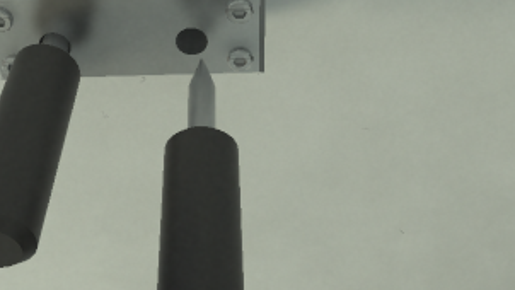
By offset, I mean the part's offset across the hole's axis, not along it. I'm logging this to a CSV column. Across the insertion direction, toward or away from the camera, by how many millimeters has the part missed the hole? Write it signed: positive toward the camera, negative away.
-2.1
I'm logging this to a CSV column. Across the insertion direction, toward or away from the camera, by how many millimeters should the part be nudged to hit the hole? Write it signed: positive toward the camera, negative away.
2.1
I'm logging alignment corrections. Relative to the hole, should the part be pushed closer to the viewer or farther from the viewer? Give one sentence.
It should be pushed closer to the viewer.
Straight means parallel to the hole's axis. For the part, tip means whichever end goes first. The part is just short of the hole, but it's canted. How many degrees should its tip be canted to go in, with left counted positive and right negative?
-2°
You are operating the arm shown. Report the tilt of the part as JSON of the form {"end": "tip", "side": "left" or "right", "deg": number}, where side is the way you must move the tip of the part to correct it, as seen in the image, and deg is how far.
{"end": "tip", "side": "right", "deg": 2}
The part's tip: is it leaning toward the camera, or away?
toward
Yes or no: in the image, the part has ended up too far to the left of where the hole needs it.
No
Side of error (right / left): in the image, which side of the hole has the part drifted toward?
Right
